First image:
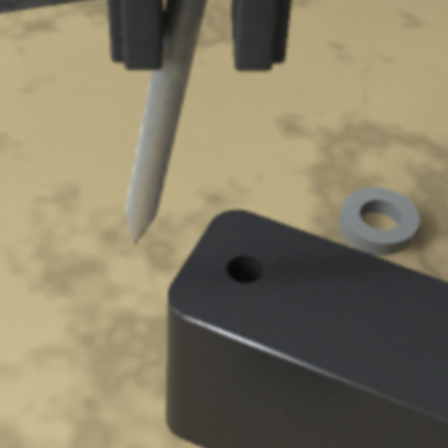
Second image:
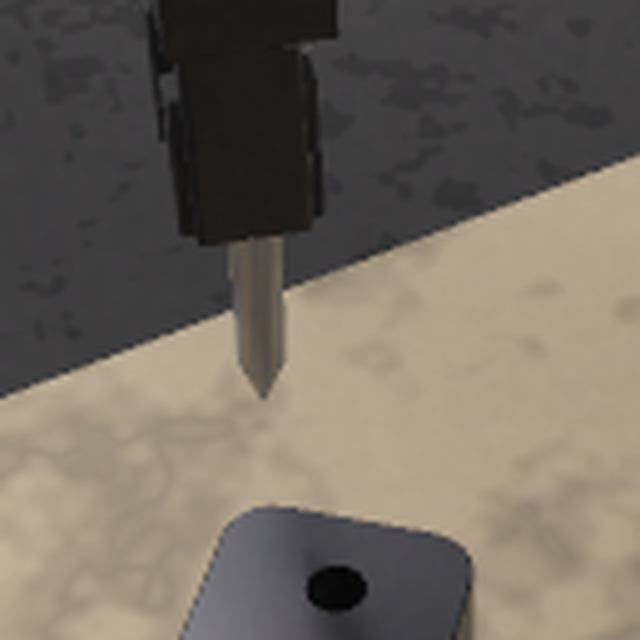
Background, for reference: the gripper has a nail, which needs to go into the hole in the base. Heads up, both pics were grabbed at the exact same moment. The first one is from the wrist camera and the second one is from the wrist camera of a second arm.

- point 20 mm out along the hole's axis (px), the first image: (252, 196)
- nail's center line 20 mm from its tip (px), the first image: (151, 162)
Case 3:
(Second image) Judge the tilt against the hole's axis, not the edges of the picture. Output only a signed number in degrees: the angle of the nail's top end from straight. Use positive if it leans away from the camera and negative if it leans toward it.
-9
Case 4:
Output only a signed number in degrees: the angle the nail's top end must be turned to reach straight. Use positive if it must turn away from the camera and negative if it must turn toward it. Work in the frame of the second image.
9
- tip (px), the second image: (263, 398)
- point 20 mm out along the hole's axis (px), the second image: (329, 475)
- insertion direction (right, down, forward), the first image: [-0.02, 0.65, 0.76]
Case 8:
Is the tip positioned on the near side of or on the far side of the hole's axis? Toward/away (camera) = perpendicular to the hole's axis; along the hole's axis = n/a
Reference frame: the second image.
far side
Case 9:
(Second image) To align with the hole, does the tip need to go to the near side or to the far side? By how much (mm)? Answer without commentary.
near side, 20.3 mm
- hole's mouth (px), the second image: (336, 588)
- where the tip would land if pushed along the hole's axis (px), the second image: (269, 466)
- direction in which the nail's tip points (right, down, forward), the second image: [0.01, 0.60, 0.80]
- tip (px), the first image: (134, 243)
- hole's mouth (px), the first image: (244, 269)
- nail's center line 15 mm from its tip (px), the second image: (259, 323)
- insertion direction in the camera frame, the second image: [0.04, 0.71, 0.70]
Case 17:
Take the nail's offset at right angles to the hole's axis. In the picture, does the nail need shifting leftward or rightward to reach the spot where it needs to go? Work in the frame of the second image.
It needs shifting rightward.
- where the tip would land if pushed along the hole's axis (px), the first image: (135, 285)
